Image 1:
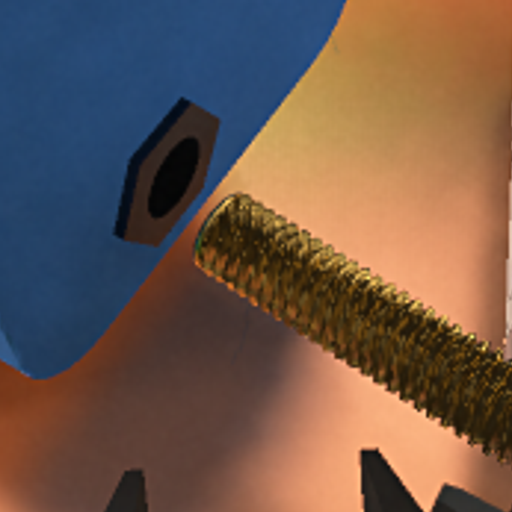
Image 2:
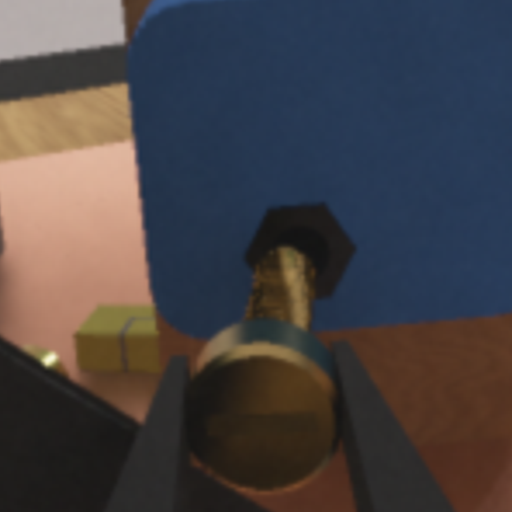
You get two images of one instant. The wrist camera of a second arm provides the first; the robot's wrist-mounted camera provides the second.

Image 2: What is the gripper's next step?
Swing the held fastener's back end 6° right and 4° farther from the camera, pivoting on its tip. Shift the held fastener 3.1 mm right. Then slide it straight in.
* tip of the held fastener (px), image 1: (220, 229)
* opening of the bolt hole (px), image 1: (174, 177)
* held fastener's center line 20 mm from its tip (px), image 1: (368, 323)
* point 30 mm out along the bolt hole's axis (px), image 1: (408, 297)
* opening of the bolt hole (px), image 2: (300, 254)
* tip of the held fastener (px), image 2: (285, 275)
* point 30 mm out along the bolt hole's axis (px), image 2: (315, 331)
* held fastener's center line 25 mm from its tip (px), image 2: (275, 336)
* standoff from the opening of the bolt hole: 8.2 mm
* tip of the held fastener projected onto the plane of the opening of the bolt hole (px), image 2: (282, 257)
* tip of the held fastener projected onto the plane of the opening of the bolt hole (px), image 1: (159, 197)
